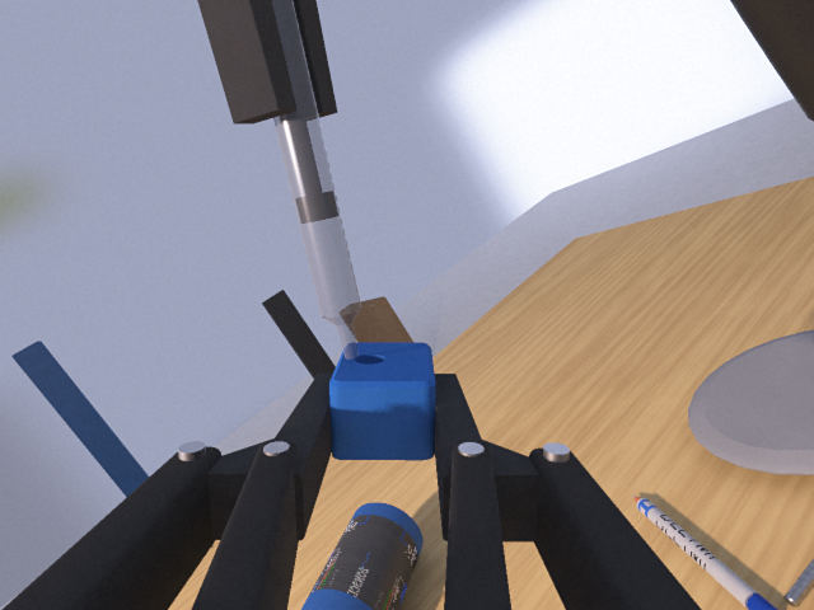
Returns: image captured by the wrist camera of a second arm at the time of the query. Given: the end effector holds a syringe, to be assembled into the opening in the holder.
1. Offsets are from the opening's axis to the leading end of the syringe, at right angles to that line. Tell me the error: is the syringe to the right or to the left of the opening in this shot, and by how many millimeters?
To the left, 4.4 millimeters
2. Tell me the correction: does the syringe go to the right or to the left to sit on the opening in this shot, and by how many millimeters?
To the right, 4.4 millimeters
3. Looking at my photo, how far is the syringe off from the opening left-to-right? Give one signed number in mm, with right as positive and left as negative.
-4.4 mm
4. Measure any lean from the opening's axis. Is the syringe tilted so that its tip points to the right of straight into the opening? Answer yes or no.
yes
